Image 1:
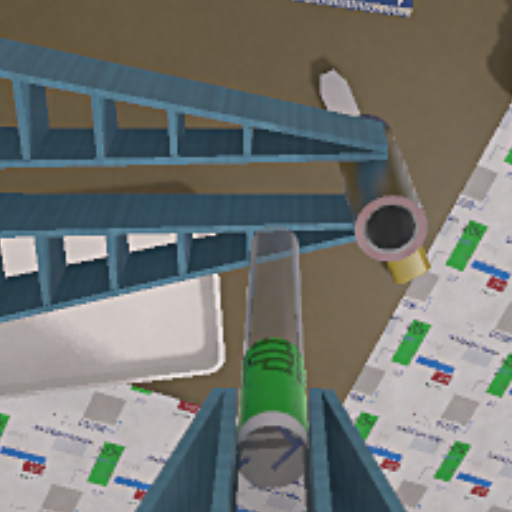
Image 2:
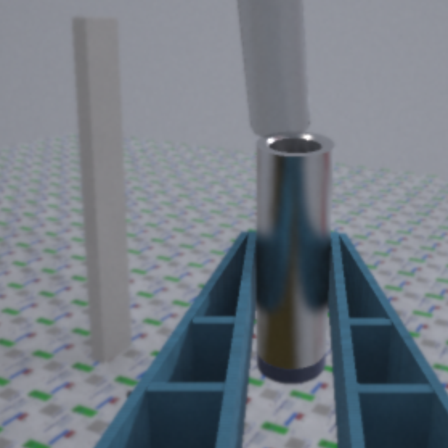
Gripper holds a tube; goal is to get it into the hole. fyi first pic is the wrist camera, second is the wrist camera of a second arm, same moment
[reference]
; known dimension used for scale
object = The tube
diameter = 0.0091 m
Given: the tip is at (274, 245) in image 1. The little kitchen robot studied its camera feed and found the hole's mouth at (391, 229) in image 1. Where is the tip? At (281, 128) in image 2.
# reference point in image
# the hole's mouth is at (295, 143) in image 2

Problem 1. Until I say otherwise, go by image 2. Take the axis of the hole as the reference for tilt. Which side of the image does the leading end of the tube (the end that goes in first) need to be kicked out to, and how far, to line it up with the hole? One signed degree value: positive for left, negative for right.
5°

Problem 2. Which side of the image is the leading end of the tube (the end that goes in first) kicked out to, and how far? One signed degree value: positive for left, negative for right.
-5°

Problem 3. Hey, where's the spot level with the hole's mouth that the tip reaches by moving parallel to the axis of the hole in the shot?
(280, 192)

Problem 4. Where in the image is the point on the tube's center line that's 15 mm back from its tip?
(272, 27)

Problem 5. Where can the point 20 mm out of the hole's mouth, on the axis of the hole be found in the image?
(297, 36)

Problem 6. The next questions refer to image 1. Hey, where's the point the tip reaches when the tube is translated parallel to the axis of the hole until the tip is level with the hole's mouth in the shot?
(272, 222)

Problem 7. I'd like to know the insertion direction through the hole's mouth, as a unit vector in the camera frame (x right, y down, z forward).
[-0.08, -0.45, 0.89]

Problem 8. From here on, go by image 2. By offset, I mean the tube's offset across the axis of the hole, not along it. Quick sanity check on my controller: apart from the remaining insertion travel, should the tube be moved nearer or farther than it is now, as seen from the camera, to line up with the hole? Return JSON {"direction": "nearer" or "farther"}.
{"direction": "farther"}

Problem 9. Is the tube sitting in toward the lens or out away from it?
in

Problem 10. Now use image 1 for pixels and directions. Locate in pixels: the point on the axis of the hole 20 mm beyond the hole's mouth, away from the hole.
(405, 275)

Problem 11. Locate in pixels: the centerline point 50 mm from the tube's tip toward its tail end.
(273, 369)
